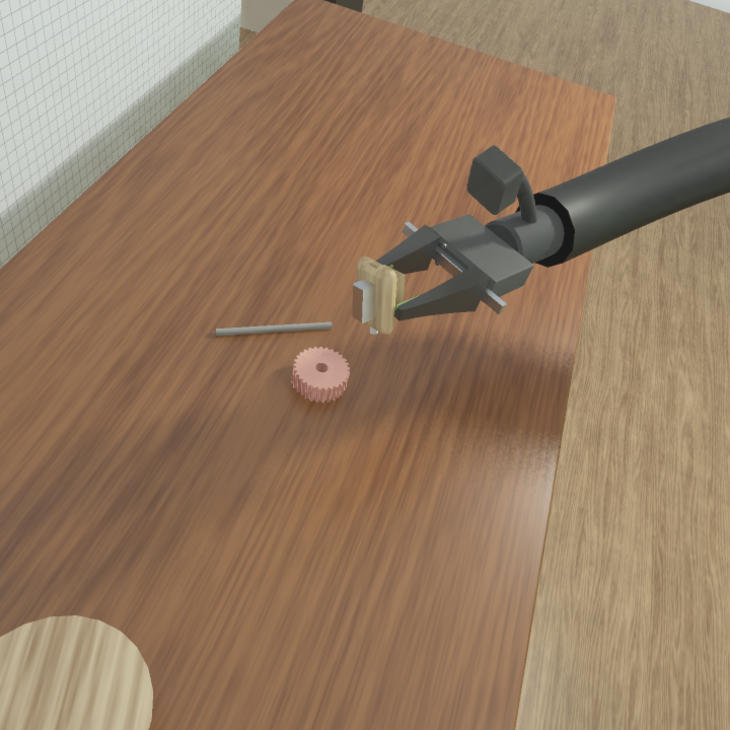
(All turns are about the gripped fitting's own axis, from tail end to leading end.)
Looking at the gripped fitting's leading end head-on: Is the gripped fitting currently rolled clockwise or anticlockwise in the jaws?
Anticlockwise

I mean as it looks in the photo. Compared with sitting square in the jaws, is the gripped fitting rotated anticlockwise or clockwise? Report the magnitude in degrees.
Anticlockwise, 16°
